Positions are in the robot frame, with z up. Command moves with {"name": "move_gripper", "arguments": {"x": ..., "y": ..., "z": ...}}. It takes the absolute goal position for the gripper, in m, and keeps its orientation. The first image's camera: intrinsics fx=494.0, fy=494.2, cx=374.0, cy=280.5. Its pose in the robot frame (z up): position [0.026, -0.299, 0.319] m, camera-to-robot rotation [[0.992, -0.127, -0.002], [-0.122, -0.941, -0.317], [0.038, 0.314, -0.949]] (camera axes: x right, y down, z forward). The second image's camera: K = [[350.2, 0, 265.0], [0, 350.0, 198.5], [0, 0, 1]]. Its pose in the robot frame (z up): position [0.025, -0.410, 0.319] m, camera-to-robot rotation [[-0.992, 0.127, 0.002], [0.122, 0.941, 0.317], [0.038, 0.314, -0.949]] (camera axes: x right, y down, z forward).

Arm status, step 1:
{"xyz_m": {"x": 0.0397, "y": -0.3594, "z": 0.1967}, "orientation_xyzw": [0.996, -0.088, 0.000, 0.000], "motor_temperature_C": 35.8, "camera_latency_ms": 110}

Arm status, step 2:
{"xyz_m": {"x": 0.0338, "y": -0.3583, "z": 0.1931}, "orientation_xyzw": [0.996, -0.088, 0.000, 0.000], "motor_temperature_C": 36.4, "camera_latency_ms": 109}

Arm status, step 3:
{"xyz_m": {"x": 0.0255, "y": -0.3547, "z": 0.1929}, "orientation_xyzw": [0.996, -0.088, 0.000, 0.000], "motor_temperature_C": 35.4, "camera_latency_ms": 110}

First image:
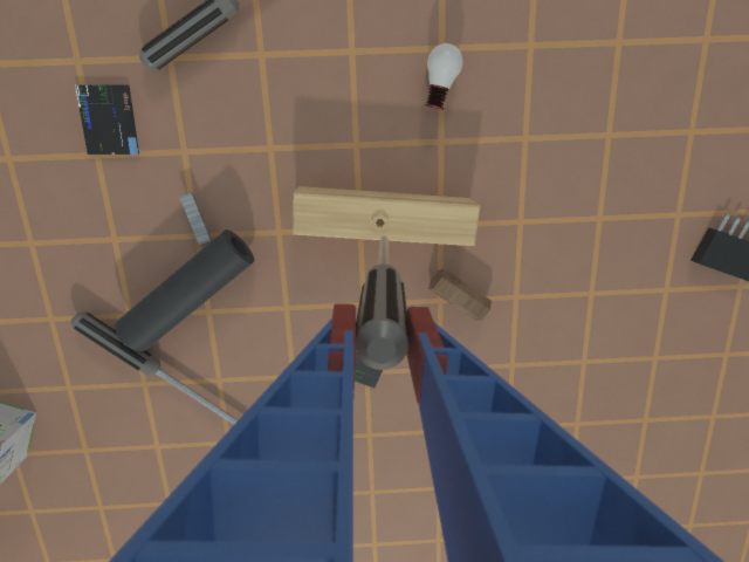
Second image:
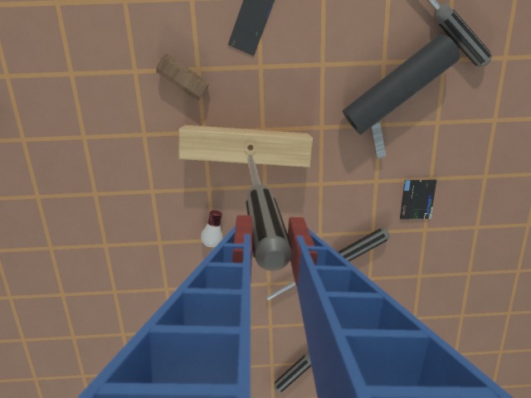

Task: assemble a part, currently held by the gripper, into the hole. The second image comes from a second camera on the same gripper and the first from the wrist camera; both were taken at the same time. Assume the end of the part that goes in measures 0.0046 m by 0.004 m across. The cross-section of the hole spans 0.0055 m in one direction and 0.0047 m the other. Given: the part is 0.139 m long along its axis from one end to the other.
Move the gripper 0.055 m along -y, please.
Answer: {"name": "move_gripper", "arguments": {"x": 0.0255, "y": -0.4097, "z": 0.1929}}
